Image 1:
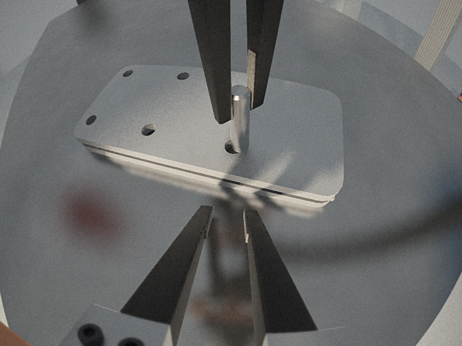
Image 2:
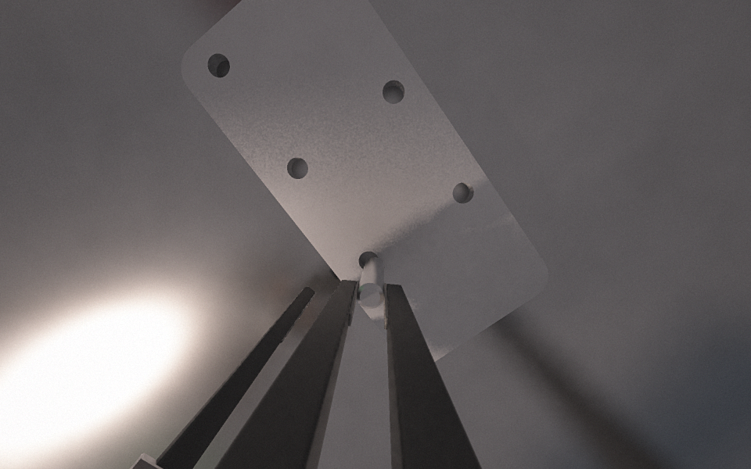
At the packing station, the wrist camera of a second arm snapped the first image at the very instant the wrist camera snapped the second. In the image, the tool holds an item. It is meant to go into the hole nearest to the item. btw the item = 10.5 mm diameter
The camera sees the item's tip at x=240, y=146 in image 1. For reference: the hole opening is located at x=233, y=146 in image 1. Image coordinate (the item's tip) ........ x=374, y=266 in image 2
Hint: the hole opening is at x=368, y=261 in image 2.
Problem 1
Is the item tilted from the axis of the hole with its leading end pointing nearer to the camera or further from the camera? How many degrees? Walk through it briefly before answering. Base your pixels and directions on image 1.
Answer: If it were straight, the item would be seen about 35° from end-on
It's seen about 35° from end-on
Its back end leans 35 - 35 = 0°
Answer: 0°
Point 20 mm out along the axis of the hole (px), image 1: x=232, y=124
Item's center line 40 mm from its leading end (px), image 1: x=238, y=96
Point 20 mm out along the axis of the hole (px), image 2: x=366, y=272
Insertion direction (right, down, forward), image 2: [0.02, -0.16, 0.99]
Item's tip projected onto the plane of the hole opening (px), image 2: x=374, y=265
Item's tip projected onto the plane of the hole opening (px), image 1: x=240, y=146
